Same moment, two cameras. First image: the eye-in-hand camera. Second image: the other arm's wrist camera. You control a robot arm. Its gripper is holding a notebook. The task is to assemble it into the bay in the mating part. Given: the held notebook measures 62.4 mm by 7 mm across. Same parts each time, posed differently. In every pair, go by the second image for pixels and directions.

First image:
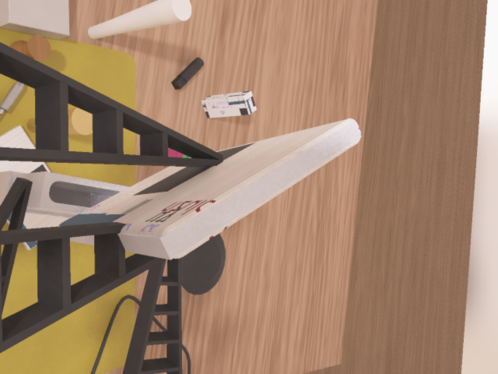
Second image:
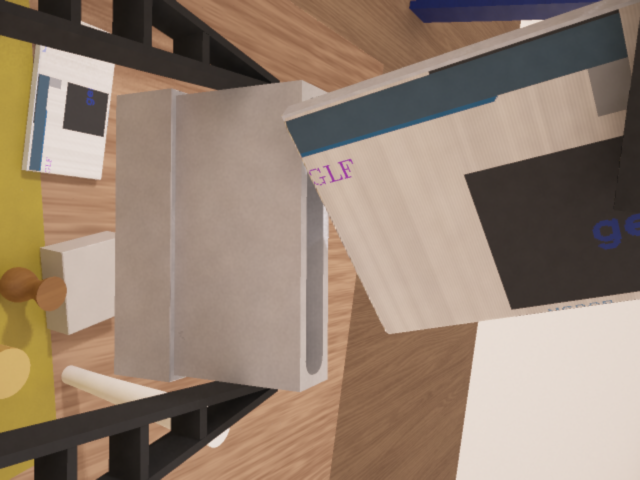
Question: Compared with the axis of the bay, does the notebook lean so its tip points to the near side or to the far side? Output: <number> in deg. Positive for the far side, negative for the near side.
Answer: 0

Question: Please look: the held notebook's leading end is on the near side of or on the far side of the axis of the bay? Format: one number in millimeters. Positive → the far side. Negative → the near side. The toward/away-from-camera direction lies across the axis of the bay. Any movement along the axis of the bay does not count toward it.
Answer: +2.3

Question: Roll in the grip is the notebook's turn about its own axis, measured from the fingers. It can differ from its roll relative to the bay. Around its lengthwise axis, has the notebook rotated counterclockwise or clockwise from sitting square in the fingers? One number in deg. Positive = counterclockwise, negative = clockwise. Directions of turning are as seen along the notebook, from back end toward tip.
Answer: +26
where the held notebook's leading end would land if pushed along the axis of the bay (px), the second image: (319, 230)

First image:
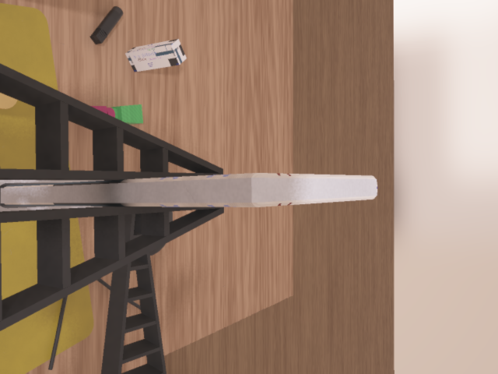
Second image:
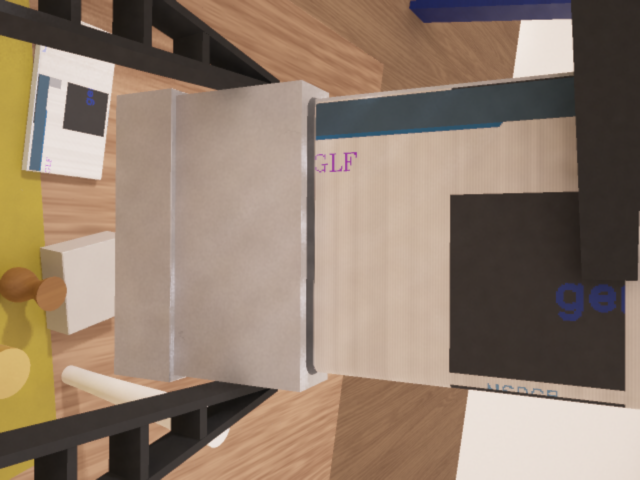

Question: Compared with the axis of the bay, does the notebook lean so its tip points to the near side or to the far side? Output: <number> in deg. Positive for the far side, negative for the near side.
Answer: 0

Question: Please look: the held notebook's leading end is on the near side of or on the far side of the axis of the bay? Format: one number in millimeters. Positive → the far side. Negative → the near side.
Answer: 0.0

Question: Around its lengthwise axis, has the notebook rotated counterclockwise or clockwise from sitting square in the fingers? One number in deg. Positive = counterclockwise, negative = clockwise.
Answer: 0
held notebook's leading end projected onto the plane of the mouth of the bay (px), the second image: (315, 235)

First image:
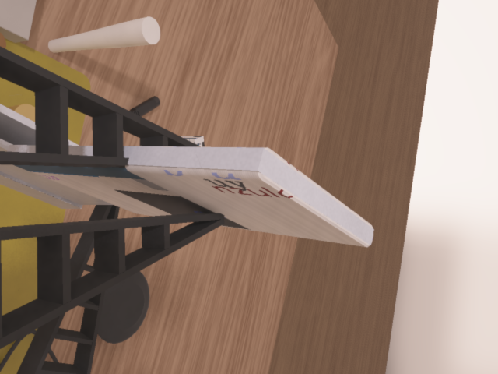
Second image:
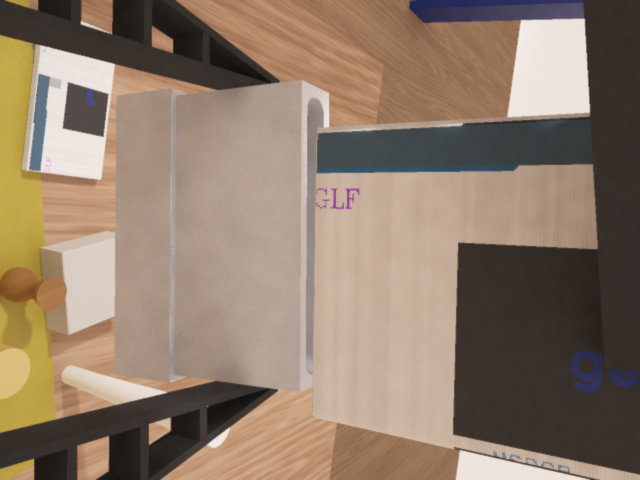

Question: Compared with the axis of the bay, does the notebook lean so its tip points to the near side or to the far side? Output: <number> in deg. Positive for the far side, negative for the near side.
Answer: +4

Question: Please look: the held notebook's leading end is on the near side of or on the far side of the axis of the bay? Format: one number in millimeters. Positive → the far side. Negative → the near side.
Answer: -7.6

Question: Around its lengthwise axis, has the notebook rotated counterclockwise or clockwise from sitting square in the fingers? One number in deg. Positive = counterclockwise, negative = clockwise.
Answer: -20
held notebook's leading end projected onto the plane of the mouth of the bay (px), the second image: (298, 273)

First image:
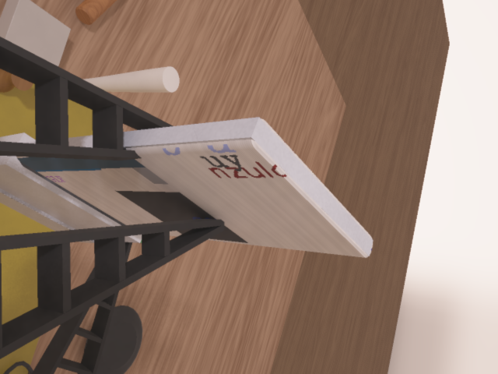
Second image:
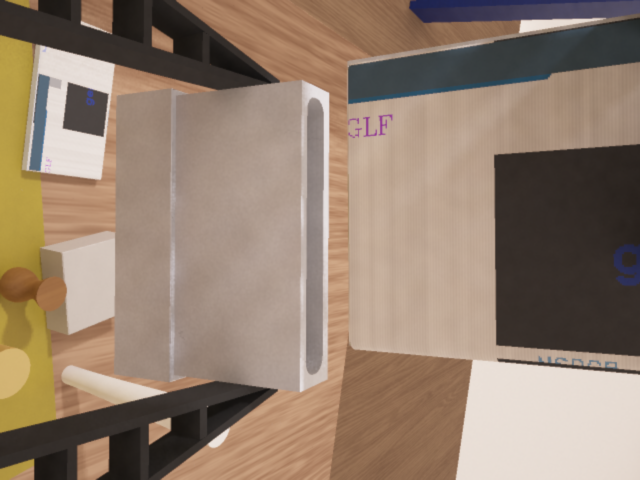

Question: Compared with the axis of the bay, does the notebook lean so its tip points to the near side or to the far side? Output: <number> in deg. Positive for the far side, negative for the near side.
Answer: +2

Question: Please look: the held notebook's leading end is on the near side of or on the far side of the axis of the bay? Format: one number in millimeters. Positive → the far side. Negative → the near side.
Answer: -3.1

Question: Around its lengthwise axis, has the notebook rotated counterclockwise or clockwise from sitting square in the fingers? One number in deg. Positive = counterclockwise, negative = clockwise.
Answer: -30
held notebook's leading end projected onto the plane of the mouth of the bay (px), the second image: (308, 206)

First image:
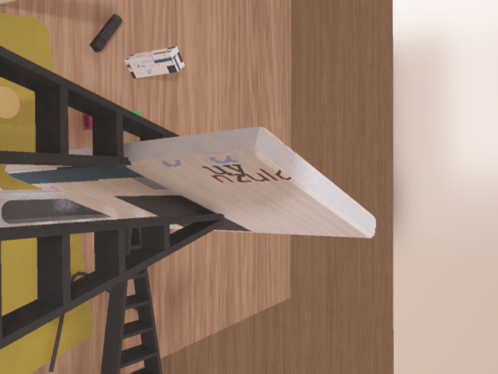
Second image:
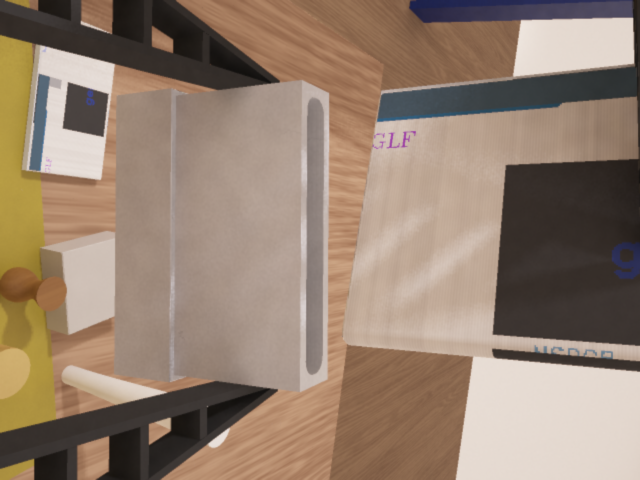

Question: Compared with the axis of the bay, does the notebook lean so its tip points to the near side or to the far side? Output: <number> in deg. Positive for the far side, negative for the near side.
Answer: 0

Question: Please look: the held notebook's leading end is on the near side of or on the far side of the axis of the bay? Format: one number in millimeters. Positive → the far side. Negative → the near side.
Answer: +5.3

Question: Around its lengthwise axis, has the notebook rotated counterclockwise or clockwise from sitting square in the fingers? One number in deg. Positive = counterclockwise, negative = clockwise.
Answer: -22
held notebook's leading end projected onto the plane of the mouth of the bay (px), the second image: (325, 211)
